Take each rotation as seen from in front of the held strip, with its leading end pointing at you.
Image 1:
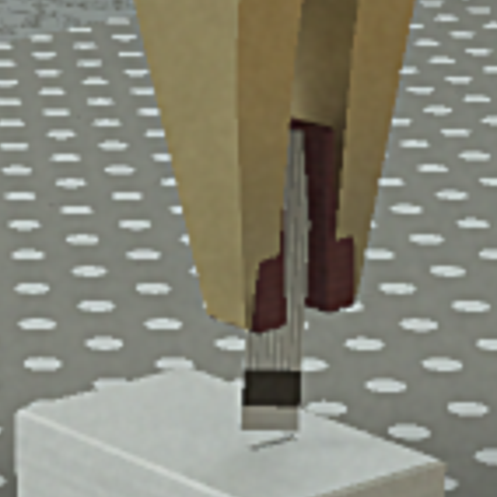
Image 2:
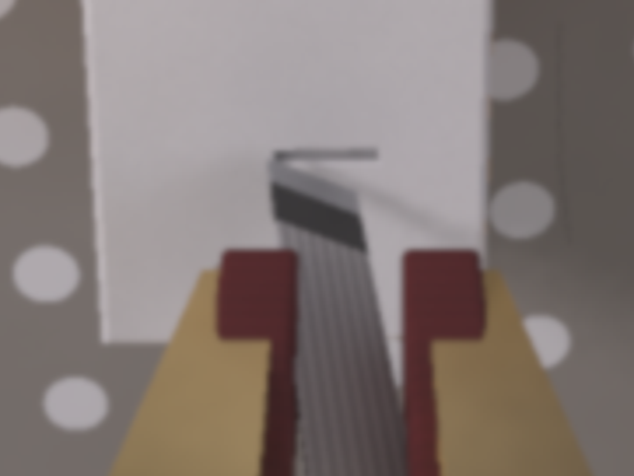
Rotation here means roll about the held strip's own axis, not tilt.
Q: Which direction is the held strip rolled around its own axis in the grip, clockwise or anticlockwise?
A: anticlockwise
